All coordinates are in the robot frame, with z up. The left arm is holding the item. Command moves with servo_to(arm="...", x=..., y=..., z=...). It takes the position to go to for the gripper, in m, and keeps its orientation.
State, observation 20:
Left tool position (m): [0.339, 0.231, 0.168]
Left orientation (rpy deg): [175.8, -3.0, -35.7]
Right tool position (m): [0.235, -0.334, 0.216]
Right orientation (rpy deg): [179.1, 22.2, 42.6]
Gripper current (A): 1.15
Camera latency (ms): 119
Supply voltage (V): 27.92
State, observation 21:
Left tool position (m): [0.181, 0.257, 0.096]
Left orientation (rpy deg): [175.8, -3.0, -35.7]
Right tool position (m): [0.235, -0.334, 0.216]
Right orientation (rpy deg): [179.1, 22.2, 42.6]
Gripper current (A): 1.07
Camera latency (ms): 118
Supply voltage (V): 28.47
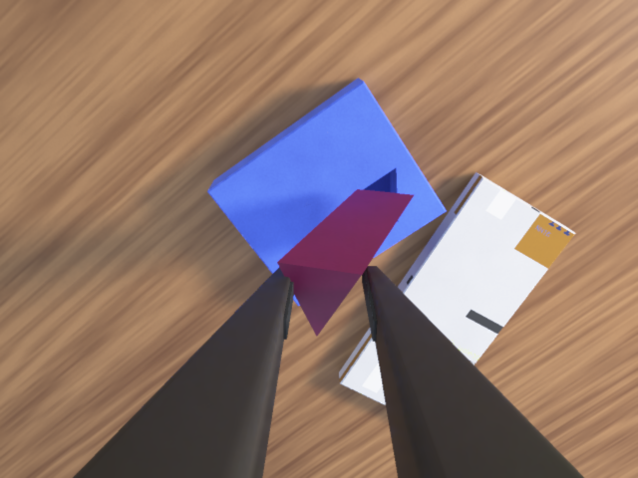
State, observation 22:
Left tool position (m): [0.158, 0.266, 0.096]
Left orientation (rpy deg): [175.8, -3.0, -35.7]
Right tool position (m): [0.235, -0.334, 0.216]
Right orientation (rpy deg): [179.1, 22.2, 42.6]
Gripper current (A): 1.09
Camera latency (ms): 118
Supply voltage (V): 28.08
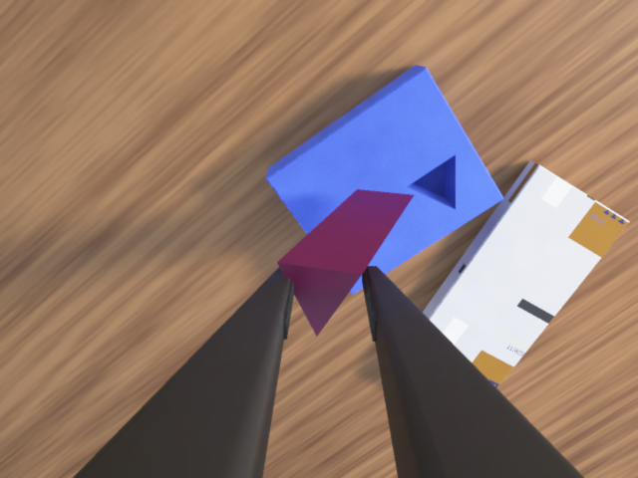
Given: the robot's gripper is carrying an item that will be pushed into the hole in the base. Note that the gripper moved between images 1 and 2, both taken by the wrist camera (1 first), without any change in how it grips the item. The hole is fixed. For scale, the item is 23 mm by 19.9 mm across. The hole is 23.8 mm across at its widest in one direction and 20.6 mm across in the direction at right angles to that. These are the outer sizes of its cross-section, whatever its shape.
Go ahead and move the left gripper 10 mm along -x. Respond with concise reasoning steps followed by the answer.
Now at [0.158, 0.266, 0.096]
Move by [-0.010, 0.000, 0.000]
x: 0.158 - 0.010 = 0.148
y: 0.266 + 0.000 = 0.266
z: 0.096 + 0.000 = 0.096
So: servo_to(arm="left", x=0.148, y=0.266, z=0.096)
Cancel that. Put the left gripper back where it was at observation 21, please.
servo_to(arm="left", x=0.181, y=0.257, z=0.096)
